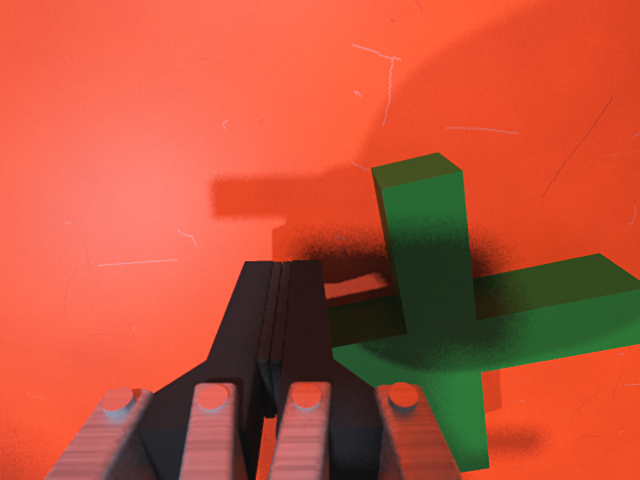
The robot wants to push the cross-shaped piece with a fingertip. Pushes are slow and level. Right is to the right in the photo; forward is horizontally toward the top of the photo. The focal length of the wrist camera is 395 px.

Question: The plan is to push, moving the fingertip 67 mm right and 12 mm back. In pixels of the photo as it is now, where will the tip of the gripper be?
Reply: [524, 323]

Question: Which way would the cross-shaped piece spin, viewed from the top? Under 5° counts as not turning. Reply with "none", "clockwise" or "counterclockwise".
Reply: clockwise
